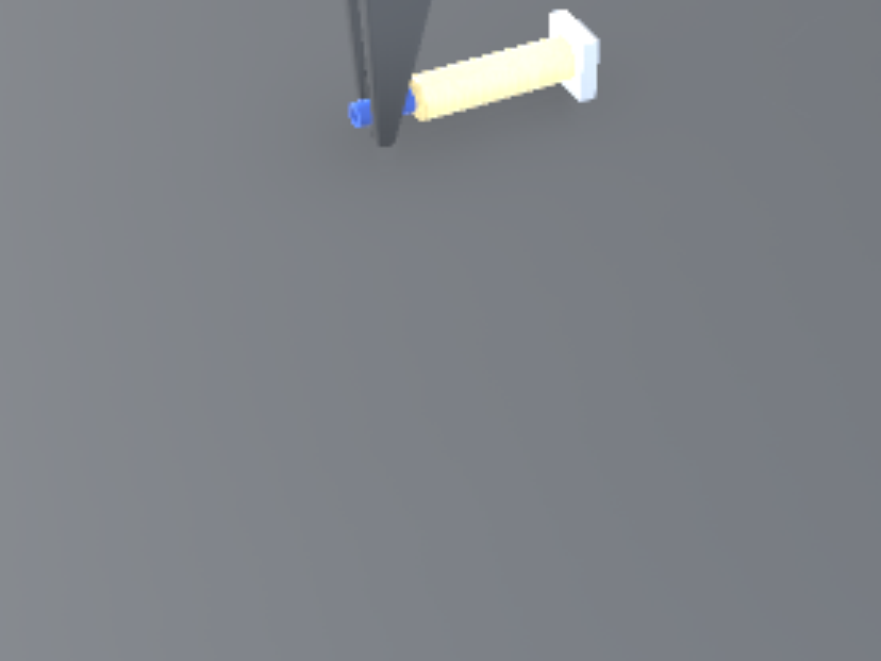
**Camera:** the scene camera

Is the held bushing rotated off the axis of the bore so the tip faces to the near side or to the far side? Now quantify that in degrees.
Can't tell exactly from this view: somewhere between 5.0 degrees to the near side and 26.0 degrees to the far side. A closer look or another angle would help.
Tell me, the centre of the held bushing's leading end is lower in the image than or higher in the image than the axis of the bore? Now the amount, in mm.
higher, 0.1 mm
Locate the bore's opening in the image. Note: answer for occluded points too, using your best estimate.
(415, 99)
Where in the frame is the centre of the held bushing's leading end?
(410, 100)
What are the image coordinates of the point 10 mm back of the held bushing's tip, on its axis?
(375, 109)
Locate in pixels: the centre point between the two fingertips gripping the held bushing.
(376, 127)
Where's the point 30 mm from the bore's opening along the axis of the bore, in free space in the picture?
(310, 128)
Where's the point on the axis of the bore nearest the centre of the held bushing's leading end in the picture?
(410, 100)
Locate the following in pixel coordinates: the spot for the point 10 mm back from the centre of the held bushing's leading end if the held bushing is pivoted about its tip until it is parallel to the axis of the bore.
(375, 109)
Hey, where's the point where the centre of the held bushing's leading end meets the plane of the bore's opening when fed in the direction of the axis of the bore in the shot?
(415, 98)
